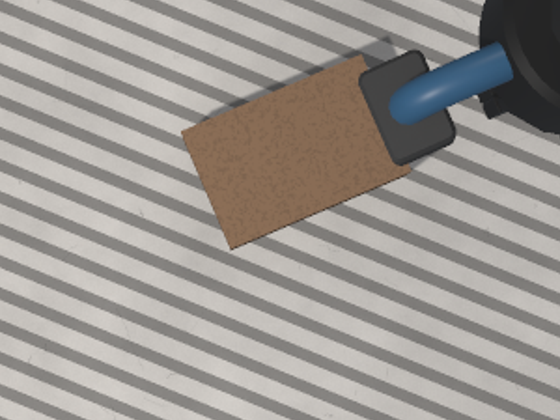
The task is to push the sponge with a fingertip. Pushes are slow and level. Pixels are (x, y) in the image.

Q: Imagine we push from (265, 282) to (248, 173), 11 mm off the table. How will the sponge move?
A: It slides, and turns clockwise by about 30° (seen from above).
